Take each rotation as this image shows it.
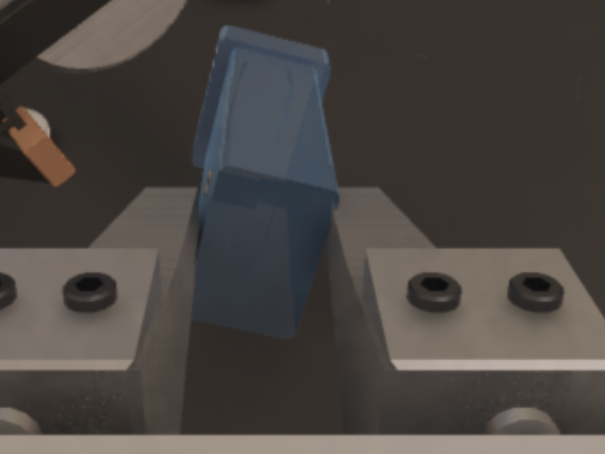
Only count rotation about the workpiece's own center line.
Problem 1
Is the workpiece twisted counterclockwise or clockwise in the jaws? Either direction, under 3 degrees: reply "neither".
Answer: Clockwise

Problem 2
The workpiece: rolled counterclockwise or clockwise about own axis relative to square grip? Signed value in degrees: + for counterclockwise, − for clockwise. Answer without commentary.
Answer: -14
